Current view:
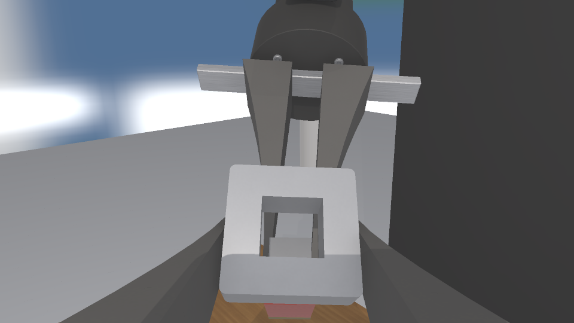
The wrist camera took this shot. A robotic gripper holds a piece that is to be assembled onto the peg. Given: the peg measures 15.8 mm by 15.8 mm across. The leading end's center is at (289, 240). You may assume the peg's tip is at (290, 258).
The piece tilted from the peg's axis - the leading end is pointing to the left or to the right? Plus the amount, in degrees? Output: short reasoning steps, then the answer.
Leading end at (289, 240)
10 mm back along its center line: (291, 230)
If it were straight, that would be at (289, 230)
The difference has a component of 1.7 px to the right
At about 3.19 px/mm, that's 1.7 / 3.19 = 0.5 mm
Its tail end leans asin(0.5 / 10) = 3° that way, so its leading end points to the left
=> 3 degrees left

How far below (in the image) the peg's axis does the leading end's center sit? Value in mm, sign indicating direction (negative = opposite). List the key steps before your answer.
Leading end at (289, 240), peg at (290, 258)
Gap along the axis ≈ 17.7 mm
Pushed straight on, it lands at (289, 253)
Its miss has a component of 4.9 px toward the top of the picture
Scale that way ≈ 2.68 px/mm
Offset = 4.9 / 2.68 = 1.8 mm
=> -1.8

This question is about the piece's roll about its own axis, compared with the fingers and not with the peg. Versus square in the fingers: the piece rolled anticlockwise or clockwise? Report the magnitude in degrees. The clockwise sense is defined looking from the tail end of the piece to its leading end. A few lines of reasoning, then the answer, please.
Across its leading end, its midline runs from (228, 238) to (350, 241)
Square in the fingers, that would run from (228, 238) to (350, 241)
So it's rolled about 0°
=> 0 degrees

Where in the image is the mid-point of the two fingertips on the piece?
(291, 229)

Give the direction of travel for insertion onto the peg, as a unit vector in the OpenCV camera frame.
[0.00, 0.45, 0.89]

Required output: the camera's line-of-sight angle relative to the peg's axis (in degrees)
14

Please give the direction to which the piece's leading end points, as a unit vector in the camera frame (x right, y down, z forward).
[-0.05, 0.47, 0.88]

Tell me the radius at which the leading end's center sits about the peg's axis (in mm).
1.8
